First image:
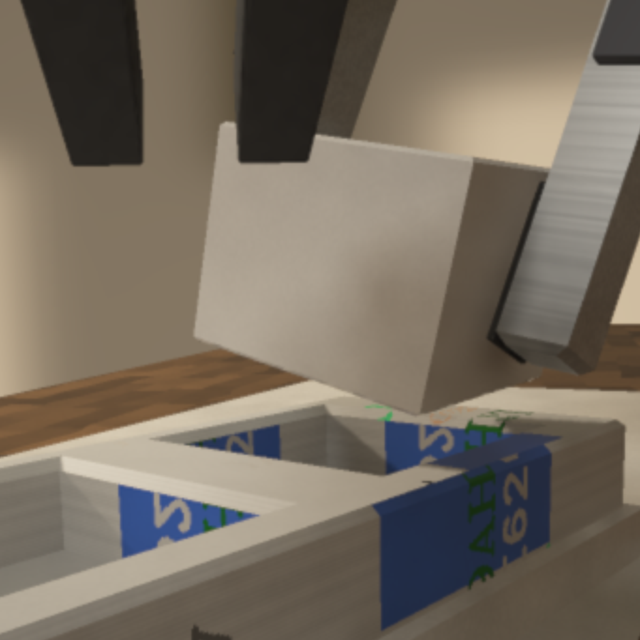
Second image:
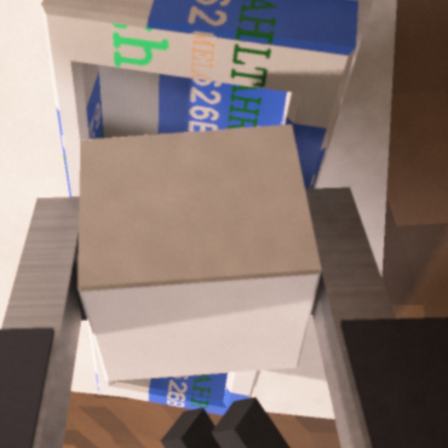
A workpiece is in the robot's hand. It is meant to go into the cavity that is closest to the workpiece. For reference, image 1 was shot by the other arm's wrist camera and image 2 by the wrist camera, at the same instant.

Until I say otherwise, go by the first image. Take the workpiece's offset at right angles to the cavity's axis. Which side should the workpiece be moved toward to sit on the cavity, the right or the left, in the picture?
left
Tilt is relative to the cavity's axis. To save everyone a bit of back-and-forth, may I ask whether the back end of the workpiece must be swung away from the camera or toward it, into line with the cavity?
Away
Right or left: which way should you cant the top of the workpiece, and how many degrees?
Left, 11 degrees
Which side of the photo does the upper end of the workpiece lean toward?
The right.
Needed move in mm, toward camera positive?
-1.2 mm
